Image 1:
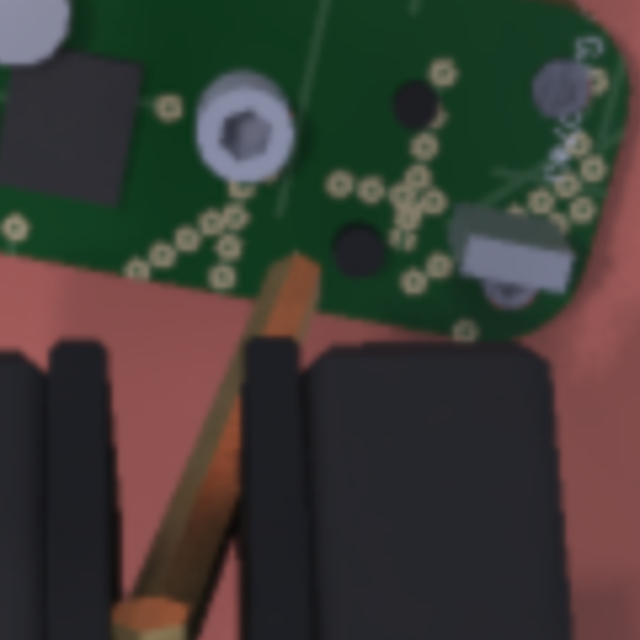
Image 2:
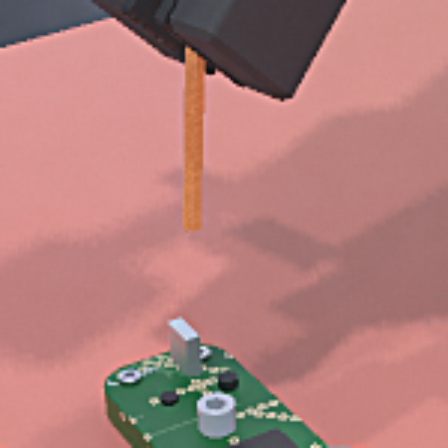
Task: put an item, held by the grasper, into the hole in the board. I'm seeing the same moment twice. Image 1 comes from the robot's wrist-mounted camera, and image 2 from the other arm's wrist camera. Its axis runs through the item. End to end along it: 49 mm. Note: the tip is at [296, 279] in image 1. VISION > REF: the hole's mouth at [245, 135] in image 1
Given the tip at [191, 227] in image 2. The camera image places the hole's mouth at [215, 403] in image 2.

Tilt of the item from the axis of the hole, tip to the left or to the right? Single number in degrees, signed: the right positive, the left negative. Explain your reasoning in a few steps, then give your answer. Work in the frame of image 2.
Tip at [191, 227]
30 mm back along its center line: [194, 61]
If it were straight, that would be at [177, 49]
The difference has a component of 16.6 px to the right
At about 6.72 px/mm, that's 16.6 / 6.72 = 2.5 mm
Its back end leans asin(2.5 / 30) = 5° that way, so its tip points to the left
So: -5
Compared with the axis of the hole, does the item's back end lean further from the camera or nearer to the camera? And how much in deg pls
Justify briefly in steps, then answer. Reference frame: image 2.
If it were straight, the item would be seen about 62° from end-on
It's seen about 54° from end-on
Its back end leans 62 - 54 = 8° nearer to the camera, so its tip points further from the camera
So: nearer, 8 degrees
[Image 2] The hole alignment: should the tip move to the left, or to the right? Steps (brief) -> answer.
Tip at [191, 227], hole at [215, 403]
Gap along the axis ≈ 34.1 mm
Pushed straight in, it lands at [205, 401]
Its miss has a component of 10.2 px to the left
Scale that way ≈ 5.77 px/mm
Offset = 10.2 / 5.77 = 1.8 mm
So: right
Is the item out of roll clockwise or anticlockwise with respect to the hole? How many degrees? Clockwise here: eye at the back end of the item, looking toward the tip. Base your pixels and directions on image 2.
Hard to tell from this view: probably between 1 degree anticlockwise and 29 degrees anticlockwise. I'd look again from closer, or from another side.
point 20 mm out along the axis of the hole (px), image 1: [255, 220]
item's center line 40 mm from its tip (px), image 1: [183, 567]
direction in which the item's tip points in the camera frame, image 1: [0.12, -0.41, 0.91]
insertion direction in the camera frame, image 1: [-0.04, -0.43, 0.90]
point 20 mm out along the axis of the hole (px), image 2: [208, 304]
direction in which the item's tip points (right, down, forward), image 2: [0.00, 0.74, 0.67]
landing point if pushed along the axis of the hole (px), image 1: [271, 123]
